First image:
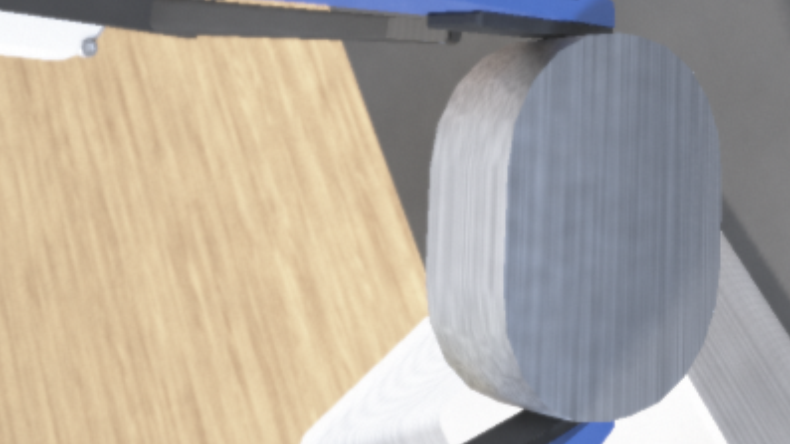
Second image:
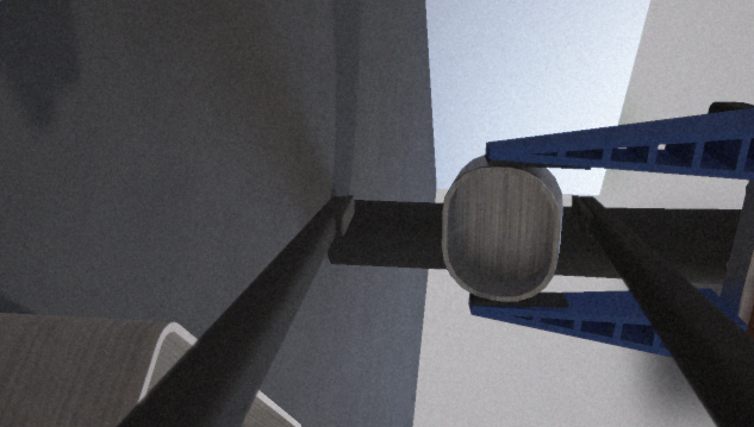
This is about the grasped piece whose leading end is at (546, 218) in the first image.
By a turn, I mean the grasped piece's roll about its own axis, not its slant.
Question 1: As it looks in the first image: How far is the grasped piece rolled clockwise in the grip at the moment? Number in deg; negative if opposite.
+4

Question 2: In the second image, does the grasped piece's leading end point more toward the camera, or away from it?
toward

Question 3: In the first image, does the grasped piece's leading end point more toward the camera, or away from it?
away
